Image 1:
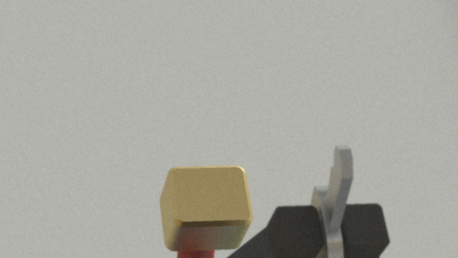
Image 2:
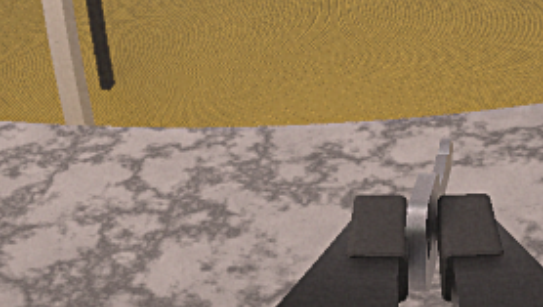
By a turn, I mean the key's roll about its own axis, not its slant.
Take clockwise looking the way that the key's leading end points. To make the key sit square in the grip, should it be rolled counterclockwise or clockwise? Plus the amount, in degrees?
clockwise, 1 deg

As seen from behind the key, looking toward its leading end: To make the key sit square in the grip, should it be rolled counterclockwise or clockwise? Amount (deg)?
clockwise, 1 deg

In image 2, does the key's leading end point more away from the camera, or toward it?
away

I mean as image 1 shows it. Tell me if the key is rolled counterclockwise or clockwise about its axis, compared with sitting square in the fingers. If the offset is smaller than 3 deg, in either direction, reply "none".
none
